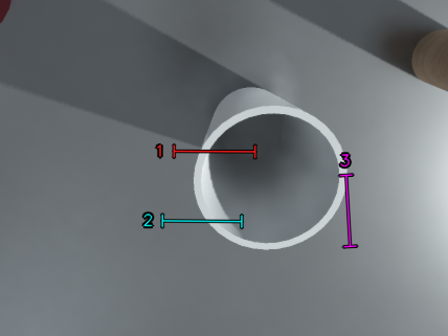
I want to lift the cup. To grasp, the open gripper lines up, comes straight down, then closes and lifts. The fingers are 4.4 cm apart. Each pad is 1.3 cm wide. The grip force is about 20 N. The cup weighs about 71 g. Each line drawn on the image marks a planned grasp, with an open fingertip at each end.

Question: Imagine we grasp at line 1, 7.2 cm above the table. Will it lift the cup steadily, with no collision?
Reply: Yes.
